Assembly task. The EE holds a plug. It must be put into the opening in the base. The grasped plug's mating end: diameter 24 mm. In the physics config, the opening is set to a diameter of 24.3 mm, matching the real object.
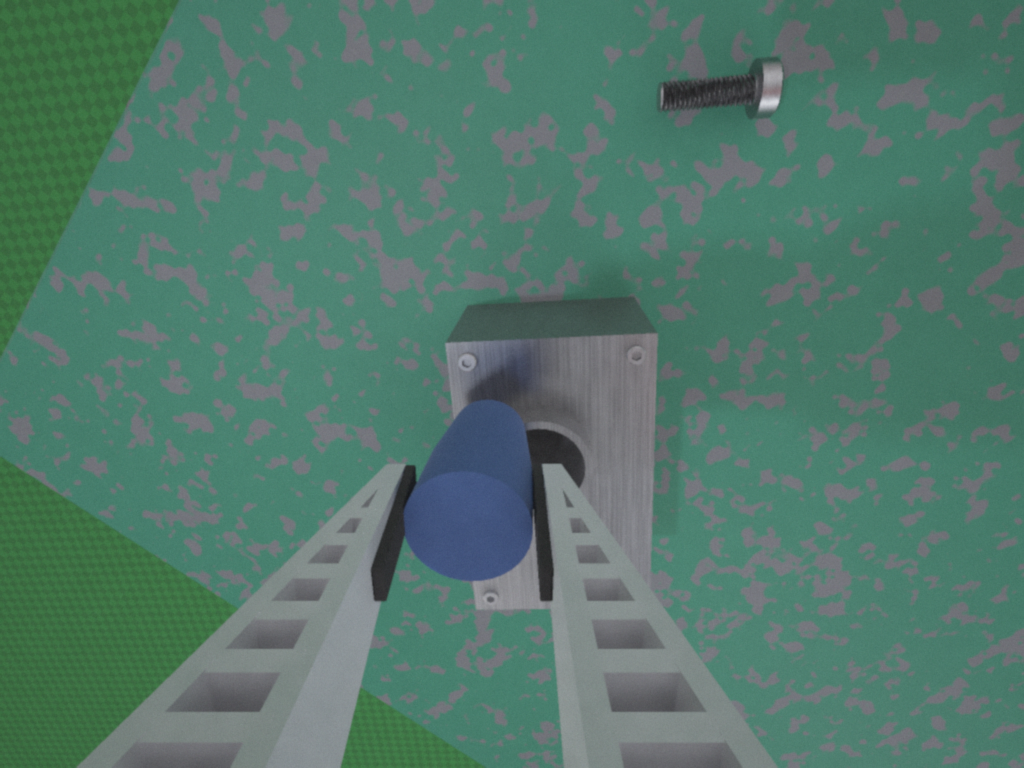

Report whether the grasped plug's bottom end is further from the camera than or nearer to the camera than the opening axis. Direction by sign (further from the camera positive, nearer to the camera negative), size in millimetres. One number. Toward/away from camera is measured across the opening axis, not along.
-9

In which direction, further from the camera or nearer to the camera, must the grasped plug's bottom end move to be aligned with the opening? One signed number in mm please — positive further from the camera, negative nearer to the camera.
9

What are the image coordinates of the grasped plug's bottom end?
(489, 433)

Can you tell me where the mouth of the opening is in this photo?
(539, 469)

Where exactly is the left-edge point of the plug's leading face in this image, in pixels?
(452, 428)

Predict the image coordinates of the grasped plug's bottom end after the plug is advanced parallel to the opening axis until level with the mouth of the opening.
(489, 431)

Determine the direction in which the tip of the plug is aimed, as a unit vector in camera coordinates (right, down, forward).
[0.07, -0.36, 0.93]

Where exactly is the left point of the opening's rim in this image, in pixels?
(495, 463)
